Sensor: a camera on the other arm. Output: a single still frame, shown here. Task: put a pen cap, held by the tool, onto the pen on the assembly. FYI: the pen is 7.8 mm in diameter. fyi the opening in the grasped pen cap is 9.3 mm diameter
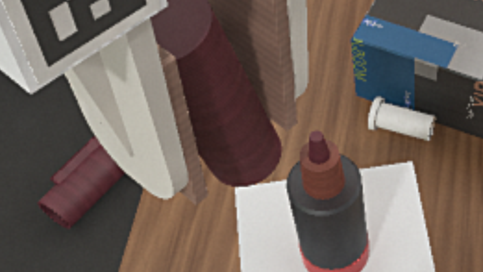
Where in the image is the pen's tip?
x=316, y=136
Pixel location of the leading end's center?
x=245, y=154
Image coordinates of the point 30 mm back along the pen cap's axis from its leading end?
x=182, y=52
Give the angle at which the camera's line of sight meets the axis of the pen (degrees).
35°
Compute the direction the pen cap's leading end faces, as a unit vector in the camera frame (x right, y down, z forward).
[0.06, 0.45, 0.89]
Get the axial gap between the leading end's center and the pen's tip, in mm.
4.1 mm
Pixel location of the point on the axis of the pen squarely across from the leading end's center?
x=313, y=122
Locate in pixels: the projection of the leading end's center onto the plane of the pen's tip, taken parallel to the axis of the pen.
x=249, y=167
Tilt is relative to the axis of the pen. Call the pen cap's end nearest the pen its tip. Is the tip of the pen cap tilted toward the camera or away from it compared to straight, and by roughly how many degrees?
Away from the camera, 5°
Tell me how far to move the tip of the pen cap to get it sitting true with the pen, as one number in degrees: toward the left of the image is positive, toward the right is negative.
7°
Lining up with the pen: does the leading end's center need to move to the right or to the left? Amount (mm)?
Right, 11.9 mm
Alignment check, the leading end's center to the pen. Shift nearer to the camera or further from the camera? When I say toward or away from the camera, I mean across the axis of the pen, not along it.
Further
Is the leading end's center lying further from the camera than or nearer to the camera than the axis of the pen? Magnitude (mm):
Nearer, 3.3 mm
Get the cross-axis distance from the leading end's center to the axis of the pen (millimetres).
12.4 mm
